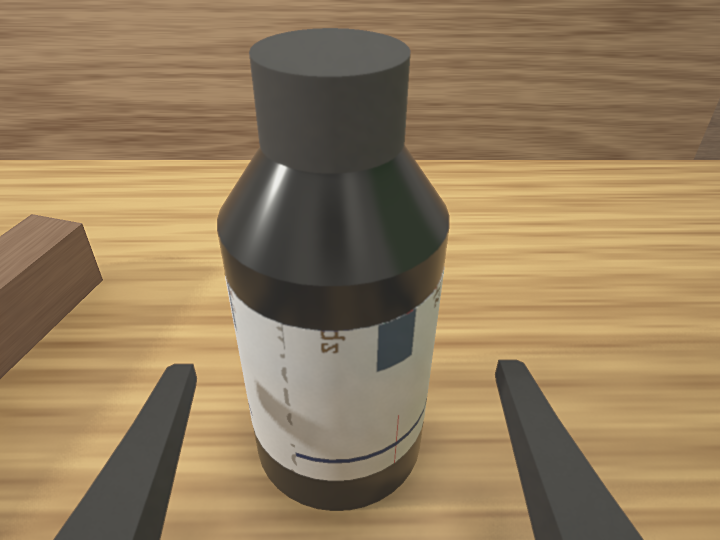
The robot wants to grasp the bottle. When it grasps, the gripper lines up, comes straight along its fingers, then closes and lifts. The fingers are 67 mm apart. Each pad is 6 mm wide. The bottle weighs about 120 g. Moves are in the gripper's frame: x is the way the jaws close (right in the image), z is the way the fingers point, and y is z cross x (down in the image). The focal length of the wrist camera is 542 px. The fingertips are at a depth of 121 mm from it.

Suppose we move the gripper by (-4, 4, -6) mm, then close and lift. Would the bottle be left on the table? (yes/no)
yes
